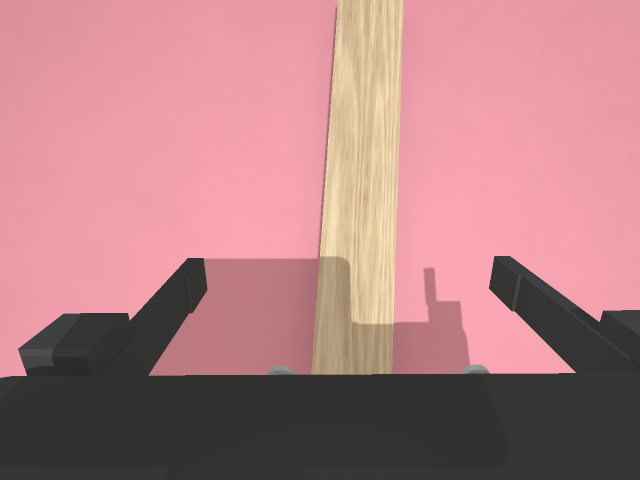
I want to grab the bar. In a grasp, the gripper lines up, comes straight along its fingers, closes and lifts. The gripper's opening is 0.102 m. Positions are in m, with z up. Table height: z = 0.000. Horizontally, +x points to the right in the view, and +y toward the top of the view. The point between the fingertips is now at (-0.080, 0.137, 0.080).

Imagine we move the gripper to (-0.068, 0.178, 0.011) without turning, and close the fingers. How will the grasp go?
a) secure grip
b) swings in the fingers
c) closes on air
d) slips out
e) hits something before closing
a

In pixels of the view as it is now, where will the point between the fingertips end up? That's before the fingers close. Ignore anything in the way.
(359, 211)

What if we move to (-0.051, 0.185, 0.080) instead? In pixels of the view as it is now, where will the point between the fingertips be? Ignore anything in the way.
(422, 147)
